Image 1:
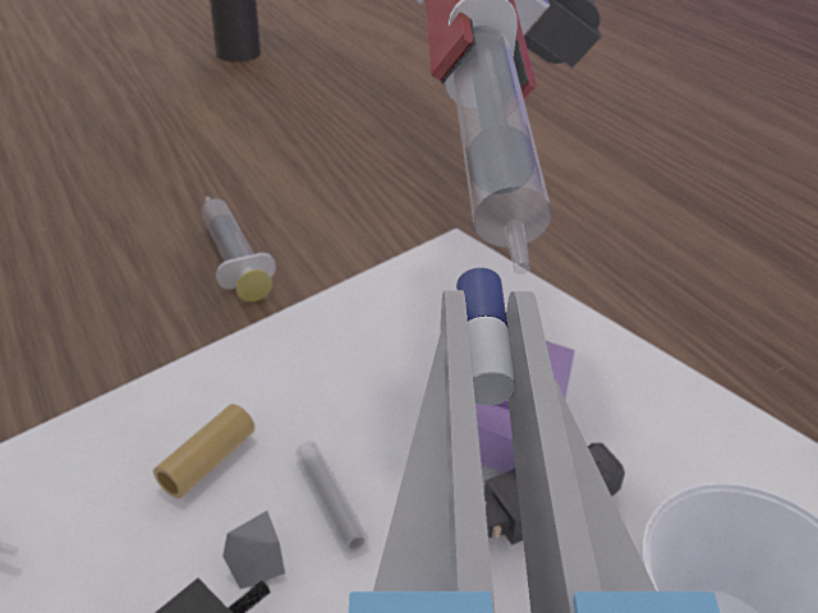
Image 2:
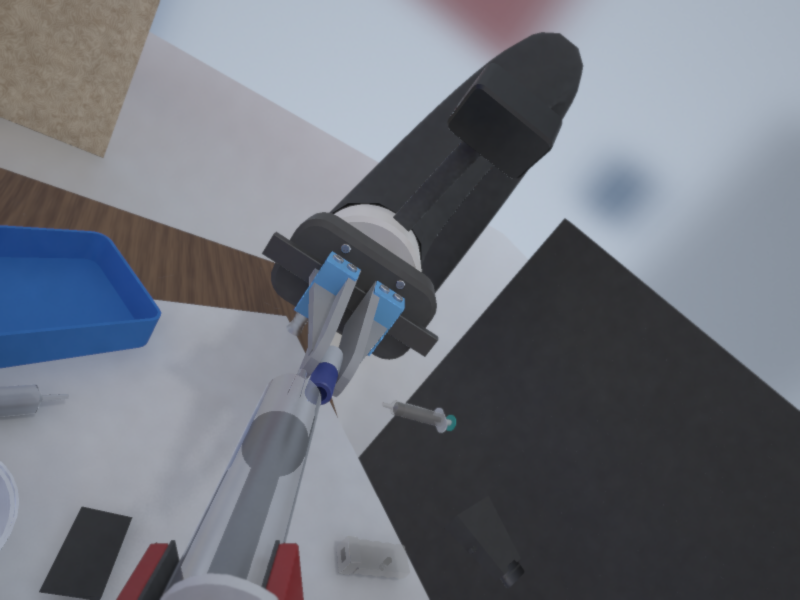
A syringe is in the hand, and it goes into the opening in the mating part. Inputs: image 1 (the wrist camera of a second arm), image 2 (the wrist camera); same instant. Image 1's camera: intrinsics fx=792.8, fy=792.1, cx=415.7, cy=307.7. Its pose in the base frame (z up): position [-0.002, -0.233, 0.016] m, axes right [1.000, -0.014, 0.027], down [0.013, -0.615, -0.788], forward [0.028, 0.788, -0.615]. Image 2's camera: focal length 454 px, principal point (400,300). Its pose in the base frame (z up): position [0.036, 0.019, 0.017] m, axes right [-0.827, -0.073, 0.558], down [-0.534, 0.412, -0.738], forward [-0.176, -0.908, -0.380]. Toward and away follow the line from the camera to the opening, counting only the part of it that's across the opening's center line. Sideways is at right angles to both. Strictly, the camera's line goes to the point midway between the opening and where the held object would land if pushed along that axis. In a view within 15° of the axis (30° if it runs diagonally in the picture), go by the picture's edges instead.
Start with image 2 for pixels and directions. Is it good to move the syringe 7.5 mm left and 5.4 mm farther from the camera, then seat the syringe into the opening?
Not yet. That move goes the wrong way. Swing the syringe's back end 2 degrees left, pivoting on its tip. Move the syringe 7.5 mm right and 5.4 mm farther from the camera. Then push it straight in.
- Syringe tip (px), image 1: (522,269)
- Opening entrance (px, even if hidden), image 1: (478,283)
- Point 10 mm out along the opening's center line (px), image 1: (475,251)
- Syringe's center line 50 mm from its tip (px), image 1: (495,129)
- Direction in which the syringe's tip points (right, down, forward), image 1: [0.04, 0.72, -0.69]
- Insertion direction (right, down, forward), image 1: [0.01, 0.69, -0.72]
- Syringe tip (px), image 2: (301,373)
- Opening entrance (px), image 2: (318,394)
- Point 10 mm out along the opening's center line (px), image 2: (312,410)
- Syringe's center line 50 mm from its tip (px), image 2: (262,479)
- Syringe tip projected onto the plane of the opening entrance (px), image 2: (302,372)
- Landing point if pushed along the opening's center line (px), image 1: (522,269)
